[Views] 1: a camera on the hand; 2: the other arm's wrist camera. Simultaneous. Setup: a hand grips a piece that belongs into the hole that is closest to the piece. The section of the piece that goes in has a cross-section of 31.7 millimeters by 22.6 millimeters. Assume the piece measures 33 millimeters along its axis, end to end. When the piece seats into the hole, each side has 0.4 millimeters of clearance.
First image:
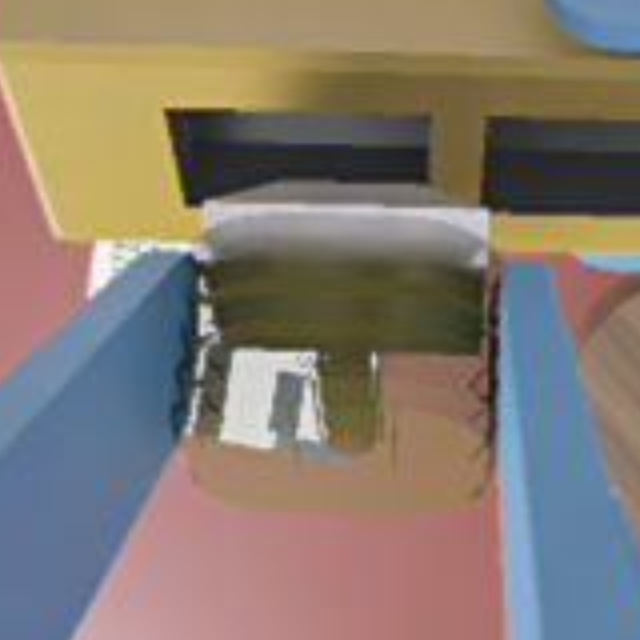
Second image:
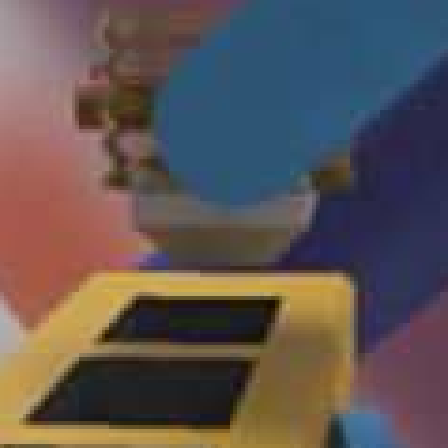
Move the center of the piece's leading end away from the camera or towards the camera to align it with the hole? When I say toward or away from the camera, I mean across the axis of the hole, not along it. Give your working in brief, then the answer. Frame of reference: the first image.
The first image: leading end at (354, 209), hole at (302, 162)
The second image: leading end at (230, 255), hole at (194, 318)
Let g be the gap along the axis, d the offset away from the first image's camera, and s the offset to the right in the first image
s ≈ 6.6 mm
In the first image it looks 5.2 mm out along the axis: 0.84 g + 0.54 d - 0.01 s = 5.2
In the second image it looks 5.1 mm across the axis (right is positive): -0.98 d - 0.21 s = 5.1
Solving: g = 10.5 mm, d = -6.6 mm
Final answer: Away

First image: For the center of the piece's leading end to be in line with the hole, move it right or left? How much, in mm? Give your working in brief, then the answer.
Leading end at (354, 209), hole at (302, 162)
Gap along the axis ≈ 10.5 mm
Pushed straight in, it lands at (357, 137)
Its miss has a component of 53.4 px right
Scale that way ≈ 8.02 px/mm
Offset = 53.4 / 8.02 = 6.7 mm
Final answer: Left, 6.7 mm
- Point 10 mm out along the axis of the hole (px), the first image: (297, 230)
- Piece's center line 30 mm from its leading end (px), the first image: (338, 443)
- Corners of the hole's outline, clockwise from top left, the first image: (162, 106), (432, 114), (428, 213), (184, 207)
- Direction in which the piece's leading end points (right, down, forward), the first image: [0.01, -0.84, 0.54]
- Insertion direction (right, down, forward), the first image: [0.00, -0.84, 0.54]
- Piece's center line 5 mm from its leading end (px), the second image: (230, 219)
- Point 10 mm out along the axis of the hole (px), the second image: (193, 249)
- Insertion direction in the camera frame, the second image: [0.01, 0.98, 0.20]
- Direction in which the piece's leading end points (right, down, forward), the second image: [0.01, 0.98, 0.19]
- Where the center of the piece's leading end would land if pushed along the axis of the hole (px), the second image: (231, 330)

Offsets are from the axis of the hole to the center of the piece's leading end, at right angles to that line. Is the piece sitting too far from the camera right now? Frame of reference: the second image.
No

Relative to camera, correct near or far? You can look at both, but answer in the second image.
Far
